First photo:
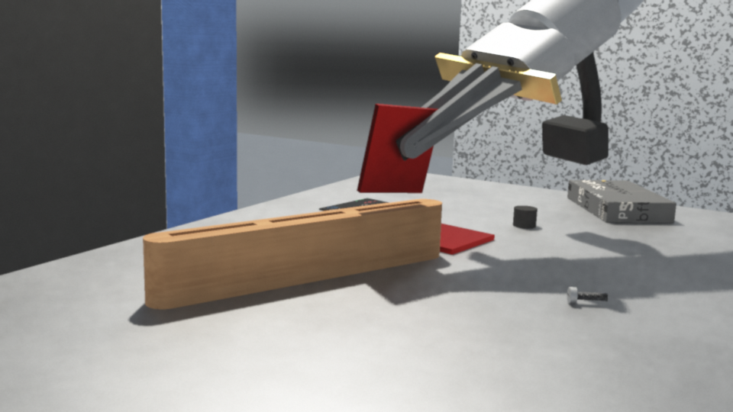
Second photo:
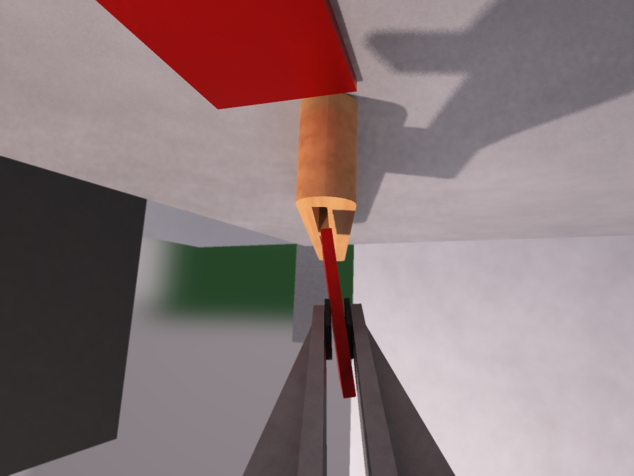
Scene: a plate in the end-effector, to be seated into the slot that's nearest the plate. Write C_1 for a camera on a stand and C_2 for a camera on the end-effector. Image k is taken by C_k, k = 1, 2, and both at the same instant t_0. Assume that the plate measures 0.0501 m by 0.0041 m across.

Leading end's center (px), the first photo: (390, 192)
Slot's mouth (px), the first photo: (389, 206)
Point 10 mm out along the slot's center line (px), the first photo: (389, 190)
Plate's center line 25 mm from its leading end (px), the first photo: (398, 155)
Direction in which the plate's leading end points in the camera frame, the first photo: [-0.20, 0.93, 0.30]
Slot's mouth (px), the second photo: (322, 221)
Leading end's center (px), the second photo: (326, 245)
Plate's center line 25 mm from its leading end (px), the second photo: (334, 304)
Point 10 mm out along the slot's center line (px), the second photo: (321, 245)
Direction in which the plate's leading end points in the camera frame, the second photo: [-0.13, -0.95, 0.28]
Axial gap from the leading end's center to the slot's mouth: 0.0097 m
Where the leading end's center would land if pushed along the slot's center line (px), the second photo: (327, 222)
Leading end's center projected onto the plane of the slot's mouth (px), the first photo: (389, 206)
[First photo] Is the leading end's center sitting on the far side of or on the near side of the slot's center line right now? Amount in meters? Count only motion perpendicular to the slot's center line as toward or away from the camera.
0.0025 m to the near side
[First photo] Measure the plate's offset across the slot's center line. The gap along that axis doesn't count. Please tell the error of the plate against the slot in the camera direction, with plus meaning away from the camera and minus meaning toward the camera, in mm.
-2.5 mm
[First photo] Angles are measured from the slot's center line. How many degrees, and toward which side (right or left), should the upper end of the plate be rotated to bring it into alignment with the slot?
10° to the left
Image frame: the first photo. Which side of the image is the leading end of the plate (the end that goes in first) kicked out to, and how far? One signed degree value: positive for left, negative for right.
10°
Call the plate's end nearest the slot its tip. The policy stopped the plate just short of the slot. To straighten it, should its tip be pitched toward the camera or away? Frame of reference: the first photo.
Its tip should be pitched toward the camera.
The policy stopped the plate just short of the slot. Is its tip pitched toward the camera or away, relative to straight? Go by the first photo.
Its tip is pitched away from the camera.
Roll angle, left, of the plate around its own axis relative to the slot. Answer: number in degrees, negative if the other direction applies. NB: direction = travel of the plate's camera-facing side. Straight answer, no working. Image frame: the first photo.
1
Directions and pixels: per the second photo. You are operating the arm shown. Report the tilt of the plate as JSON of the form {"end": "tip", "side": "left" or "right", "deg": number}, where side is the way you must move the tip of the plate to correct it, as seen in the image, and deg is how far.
{"end": "tip", "side": "right", "deg": 10}
